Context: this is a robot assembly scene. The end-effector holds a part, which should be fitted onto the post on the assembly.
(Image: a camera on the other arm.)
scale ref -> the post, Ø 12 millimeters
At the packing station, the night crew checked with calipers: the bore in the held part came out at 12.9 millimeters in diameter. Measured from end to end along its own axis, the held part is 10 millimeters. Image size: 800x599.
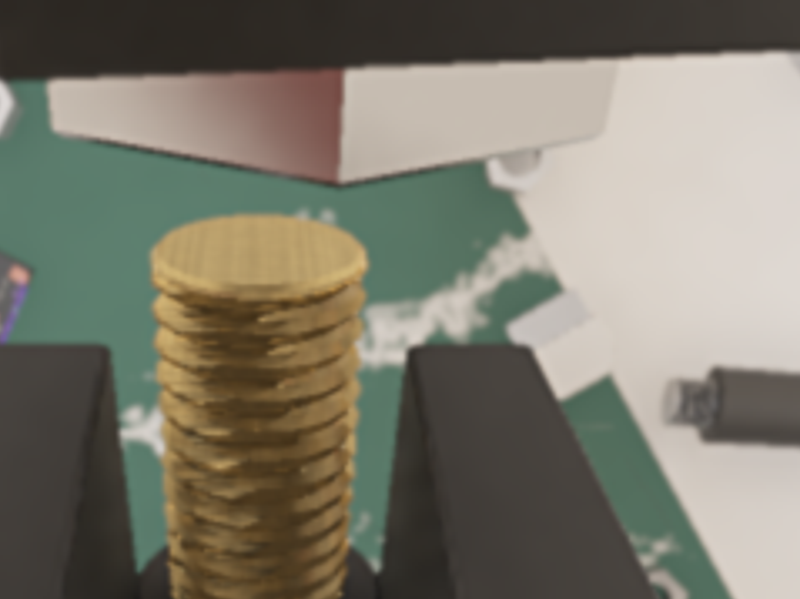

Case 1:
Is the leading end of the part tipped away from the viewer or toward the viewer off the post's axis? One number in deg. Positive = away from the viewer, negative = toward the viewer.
2
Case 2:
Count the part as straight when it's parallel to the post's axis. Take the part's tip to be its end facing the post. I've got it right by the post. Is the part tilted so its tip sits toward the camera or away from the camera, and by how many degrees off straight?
Tip away from the camera, 2°
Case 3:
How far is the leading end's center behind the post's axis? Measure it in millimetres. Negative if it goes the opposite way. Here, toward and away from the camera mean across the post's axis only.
-10.7
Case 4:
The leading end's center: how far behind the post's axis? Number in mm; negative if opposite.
-10.7
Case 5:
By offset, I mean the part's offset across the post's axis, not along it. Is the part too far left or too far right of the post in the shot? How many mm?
Right, 2.7 mm
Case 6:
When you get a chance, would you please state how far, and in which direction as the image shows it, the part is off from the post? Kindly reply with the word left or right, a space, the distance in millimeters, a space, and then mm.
right 2.7 mm
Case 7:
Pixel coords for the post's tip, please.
(258, 247)
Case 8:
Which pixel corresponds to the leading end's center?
(320, 98)
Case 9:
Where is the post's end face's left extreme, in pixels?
(152, 246)
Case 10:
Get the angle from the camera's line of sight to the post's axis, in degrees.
71°
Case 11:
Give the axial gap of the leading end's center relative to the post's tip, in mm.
9.6 mm
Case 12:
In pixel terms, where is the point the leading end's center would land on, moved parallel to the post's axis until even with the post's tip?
(313, 327)
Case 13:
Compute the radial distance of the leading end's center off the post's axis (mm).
11.0 mm
